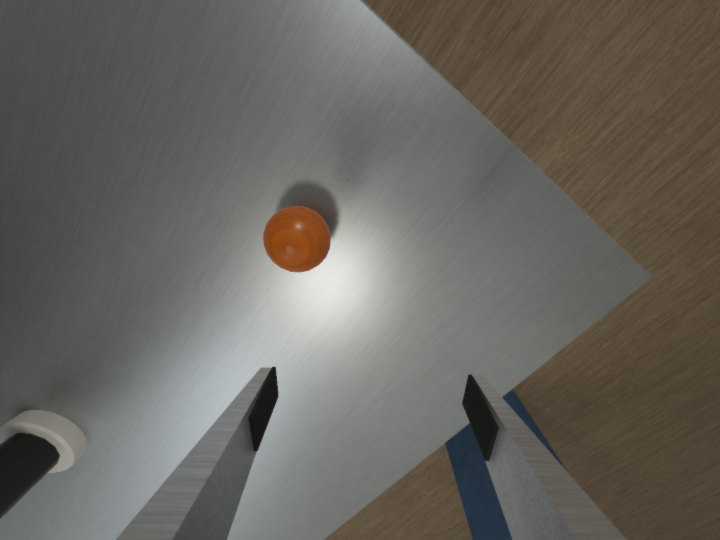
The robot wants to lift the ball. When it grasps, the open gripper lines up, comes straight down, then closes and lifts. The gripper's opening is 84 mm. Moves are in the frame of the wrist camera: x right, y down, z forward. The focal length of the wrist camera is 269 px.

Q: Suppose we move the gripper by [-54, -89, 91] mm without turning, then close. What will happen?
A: It's held firmly, and lifts cleanly.

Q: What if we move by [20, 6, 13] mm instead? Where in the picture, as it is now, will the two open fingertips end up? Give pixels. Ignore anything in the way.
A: [326, 382] and [495, 389]

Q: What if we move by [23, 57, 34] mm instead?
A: [336, 455] and [482, 461]

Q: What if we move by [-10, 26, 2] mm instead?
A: [255, 436] and [440, 444]
